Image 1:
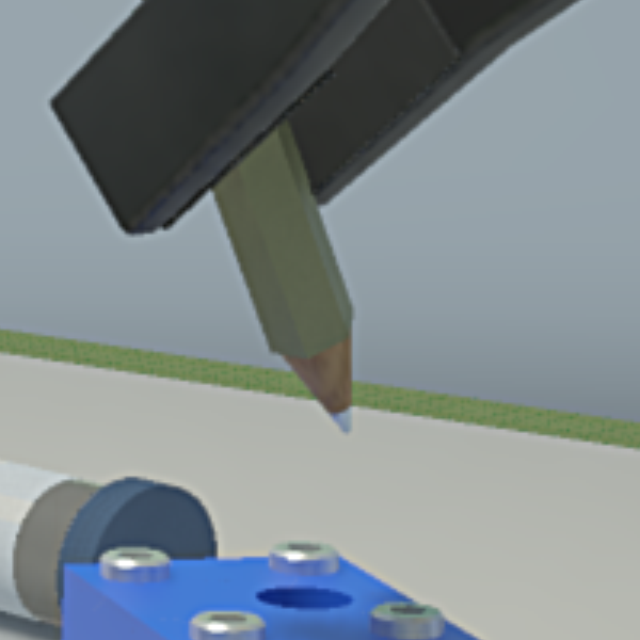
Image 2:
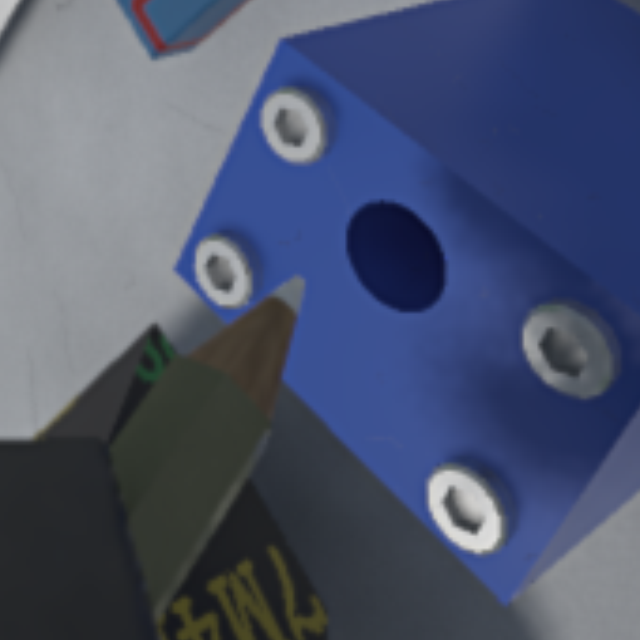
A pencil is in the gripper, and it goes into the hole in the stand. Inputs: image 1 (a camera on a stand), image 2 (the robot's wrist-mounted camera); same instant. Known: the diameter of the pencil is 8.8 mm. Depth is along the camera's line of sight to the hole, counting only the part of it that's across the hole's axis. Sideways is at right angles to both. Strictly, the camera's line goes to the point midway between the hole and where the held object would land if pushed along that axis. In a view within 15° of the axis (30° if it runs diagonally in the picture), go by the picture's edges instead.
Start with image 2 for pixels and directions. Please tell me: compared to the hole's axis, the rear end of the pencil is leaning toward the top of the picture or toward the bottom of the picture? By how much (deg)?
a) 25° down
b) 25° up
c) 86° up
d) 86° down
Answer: a

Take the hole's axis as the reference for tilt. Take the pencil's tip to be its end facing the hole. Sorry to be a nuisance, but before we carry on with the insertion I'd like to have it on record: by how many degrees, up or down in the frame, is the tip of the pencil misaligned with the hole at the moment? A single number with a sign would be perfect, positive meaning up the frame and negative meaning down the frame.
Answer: +25°

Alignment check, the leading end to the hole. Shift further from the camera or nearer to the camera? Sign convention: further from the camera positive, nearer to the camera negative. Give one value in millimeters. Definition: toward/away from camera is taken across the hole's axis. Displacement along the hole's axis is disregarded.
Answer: 3
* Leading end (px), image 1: [347, 430]
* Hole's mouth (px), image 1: [304, 598]
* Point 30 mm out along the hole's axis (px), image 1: [320, 290]
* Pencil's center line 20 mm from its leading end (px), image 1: [287, 262]
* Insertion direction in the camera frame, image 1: [0.00, 0.96, 0.28]
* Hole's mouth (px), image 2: [394, 256]
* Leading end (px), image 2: [300, 280]
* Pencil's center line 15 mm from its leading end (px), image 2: [196, 436]
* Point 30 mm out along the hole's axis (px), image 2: [167, 361]
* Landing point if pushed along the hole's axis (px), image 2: [414, 229]
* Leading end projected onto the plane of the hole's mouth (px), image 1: [338, 597]
